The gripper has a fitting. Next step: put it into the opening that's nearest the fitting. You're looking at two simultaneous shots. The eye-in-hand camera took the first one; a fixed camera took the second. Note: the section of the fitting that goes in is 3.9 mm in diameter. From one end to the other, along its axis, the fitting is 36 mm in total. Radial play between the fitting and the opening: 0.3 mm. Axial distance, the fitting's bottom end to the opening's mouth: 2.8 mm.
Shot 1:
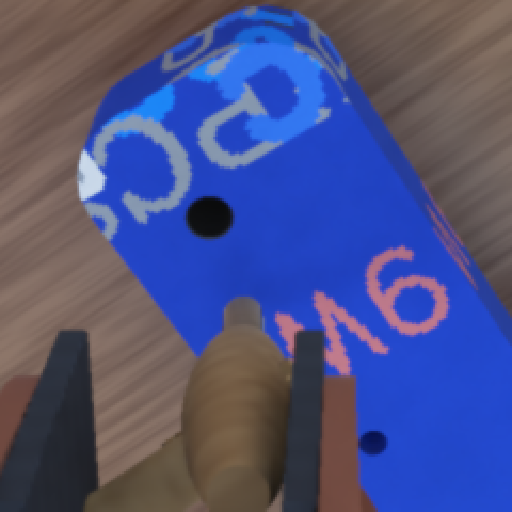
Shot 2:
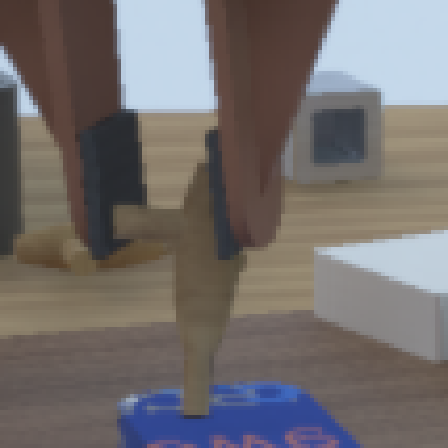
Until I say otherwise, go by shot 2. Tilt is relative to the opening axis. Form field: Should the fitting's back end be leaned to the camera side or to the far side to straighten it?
The back end should be leaned 13° to the camera side.
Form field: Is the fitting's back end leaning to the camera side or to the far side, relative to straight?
The back end leans 13° to the far side.
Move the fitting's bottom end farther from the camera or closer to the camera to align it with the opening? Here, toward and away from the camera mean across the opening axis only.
farther
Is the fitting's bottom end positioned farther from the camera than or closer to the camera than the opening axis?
closer
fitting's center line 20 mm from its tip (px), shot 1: (240, 398)
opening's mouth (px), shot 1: (209, 218)
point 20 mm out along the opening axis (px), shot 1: (196, 339)
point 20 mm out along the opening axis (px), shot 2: (191, 282)
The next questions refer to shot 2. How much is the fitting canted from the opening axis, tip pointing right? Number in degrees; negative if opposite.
-6
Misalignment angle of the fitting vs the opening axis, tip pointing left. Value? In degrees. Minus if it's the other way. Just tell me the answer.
6
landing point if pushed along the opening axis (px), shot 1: (243, 298)
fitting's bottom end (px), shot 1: (243, 315)
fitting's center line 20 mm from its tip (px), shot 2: (205, 275)
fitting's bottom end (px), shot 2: (195, 413)
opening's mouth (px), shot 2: (195, 413)
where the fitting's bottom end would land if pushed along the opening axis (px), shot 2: (196, 432)
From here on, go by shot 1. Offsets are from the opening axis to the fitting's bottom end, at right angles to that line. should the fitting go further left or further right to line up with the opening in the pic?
further left
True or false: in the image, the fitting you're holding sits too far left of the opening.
False
